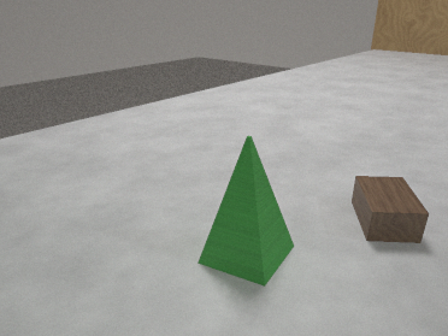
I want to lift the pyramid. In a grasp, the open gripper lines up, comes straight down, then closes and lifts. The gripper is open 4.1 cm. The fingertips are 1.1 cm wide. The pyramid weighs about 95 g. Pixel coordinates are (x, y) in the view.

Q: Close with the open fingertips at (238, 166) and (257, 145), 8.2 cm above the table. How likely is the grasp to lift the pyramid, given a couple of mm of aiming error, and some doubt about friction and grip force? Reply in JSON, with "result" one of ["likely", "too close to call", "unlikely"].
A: {"result": "likely"}
